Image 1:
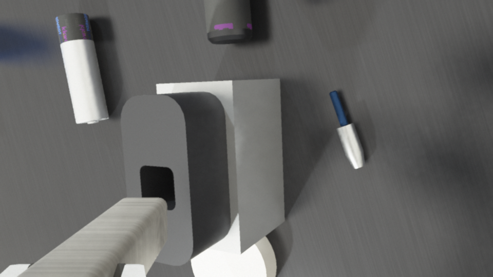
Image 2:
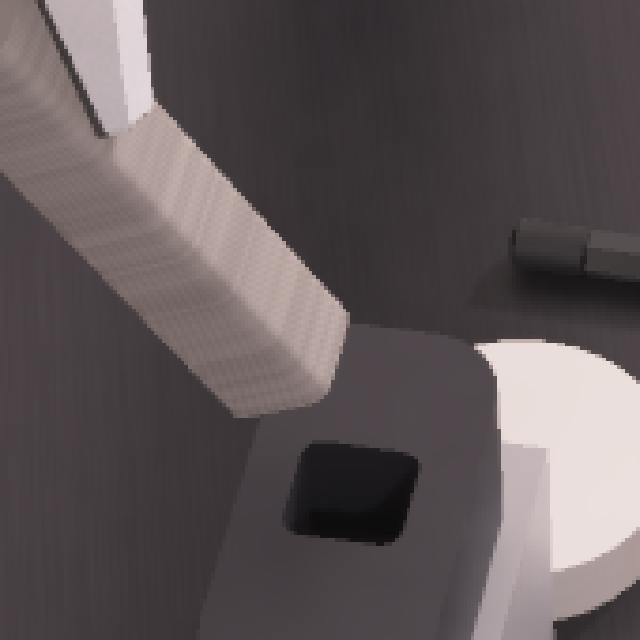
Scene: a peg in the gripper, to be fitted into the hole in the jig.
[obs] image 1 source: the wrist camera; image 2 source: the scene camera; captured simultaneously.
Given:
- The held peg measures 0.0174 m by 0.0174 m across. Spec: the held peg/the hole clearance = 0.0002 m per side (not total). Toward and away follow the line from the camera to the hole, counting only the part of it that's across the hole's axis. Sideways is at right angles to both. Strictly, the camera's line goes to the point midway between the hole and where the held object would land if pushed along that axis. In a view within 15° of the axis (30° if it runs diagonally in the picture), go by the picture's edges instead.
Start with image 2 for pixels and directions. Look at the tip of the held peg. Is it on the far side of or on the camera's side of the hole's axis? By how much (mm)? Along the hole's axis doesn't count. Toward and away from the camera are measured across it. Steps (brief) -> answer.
Image 2: tip at (290, 363), hole at (351, 492)
Image 1: tip at (143, 221), hole at (157, 187)
Let g be the gap along the axis, d the offset away from image 2's camera, and s the offset to the right in image 2
s ≈ -7.0 mm
In image 2 it looks 19.4 mm out along the axis: 0.64 g + 0.77 d + 0.01 s = 19.4
In image 1 it looks 9.7 mm across the axis (down is positive): 1.0 d - 0.06 s = 9.7
Solving: g = 19.3 mm, d = 9.3 mm
Final answer: 9.3 mm to the far side
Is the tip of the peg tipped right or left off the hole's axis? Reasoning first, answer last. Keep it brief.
Tip at (290, 363)
50 mm back along its center line: (91, 149)
If it were straight, that would be at (266, 122)
The difference has a component of 178.4 px left
At about 7.37 px/mm, that's 178.4 / 7.37 = 24.2 mm
Its tail end leans asin(24.2 / 50) = 29° that way, so its tip points right
Final answer: Right
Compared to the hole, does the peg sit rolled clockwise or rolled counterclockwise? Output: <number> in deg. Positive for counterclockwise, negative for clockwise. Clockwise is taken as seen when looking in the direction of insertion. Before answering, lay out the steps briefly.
Across its tip, its midline runs from (242, 373) to (339, 353)
Matched to the hole, that would run from (241, 375) to (340, 351)
So it's rolled about 2° clockwise
Final answer: -2
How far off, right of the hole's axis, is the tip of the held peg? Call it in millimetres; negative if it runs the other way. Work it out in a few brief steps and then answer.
Tip at (290, 363), hole at (351, 492)
Gap along the axis ≈ 19.2 mm
Pushed straight in, it lands at (299, 448)
Its miss has a component of 48.0 px left
Scale that way ≈ 6.83 px/mm
Offset = 48.0 / 6.83 = 7.0 mm
Final answer: -7.0
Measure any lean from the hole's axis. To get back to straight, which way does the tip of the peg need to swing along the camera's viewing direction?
Away from the camera
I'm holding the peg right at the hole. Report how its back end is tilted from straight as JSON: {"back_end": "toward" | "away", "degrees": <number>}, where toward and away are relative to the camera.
{"back_end": "away", "degrees": 5}
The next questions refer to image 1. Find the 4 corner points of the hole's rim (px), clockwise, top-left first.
(139, 165), (173, 167), (176, 211), (142, 206)
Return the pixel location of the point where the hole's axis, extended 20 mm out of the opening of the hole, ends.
(120, 200)
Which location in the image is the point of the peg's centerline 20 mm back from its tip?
(127, 238)
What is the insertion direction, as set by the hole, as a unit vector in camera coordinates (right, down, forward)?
[0.48, -0.14, 0.86]
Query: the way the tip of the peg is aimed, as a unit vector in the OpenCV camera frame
[0.00, -0.07, 1.00]
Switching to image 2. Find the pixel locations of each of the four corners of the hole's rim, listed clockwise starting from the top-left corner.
(305, 438), (423, 454), (398, 547), (278, 531)
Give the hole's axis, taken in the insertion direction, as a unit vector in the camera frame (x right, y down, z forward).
[-0.02, 0.63, 0.77]
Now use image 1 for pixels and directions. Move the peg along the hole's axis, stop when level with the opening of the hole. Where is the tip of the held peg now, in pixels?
(176, 206)
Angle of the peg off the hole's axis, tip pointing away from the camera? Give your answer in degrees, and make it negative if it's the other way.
29
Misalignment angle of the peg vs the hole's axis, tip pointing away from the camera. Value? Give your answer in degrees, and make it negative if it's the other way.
29
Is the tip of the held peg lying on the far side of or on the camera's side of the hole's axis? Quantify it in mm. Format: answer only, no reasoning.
6.1 mm to the camera's side
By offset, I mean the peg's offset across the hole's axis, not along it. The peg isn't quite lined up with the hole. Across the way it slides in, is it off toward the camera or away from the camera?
toward
